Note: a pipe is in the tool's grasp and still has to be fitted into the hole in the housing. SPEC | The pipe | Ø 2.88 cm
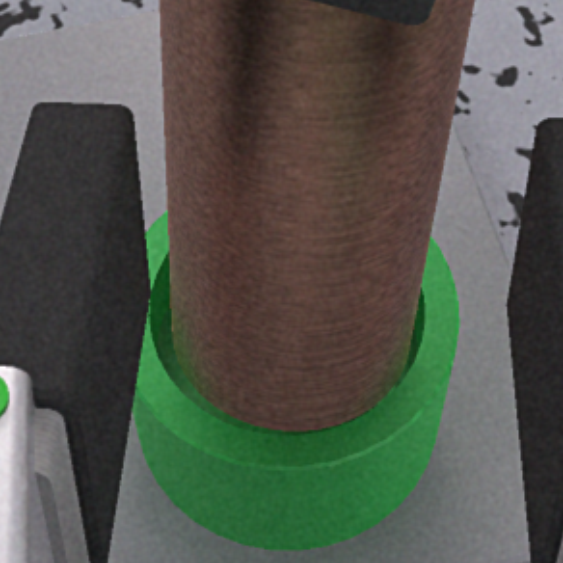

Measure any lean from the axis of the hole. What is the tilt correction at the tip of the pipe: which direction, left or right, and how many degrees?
Right, 2.4°
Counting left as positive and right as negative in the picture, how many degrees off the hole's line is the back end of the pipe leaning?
-2.4°
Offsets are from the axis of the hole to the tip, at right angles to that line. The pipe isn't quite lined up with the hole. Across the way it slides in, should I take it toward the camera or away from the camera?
away
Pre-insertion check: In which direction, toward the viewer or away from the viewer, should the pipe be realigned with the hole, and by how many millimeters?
Away from the viewer, 4.6 mm
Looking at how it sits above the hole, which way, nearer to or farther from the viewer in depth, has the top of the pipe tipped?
Away from the viewer
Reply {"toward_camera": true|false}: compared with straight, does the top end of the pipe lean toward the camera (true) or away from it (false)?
{"toward_camera": false}
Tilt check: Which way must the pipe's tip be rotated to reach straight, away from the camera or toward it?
The tip must be rotated 8.0° away from the camera.
